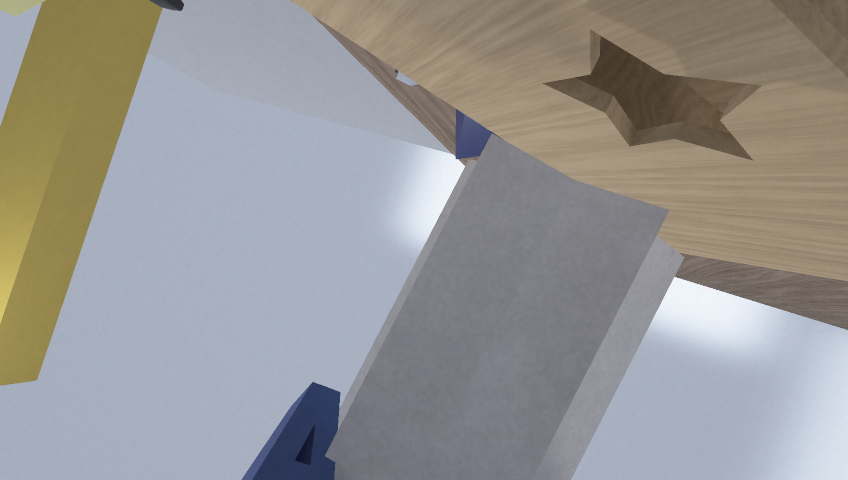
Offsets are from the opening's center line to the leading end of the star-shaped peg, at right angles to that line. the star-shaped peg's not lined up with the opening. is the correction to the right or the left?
to the right

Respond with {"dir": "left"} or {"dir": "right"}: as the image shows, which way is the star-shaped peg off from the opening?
{"dir": "left"}

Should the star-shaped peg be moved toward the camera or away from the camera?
away from the camera

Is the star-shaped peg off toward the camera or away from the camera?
toward the camera

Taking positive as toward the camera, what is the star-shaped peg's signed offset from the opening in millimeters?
+8.1 mm

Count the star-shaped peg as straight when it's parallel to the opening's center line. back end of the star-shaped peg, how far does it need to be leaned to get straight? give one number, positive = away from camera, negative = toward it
-2°

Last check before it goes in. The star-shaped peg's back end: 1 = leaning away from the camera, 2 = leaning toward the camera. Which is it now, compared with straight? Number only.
1
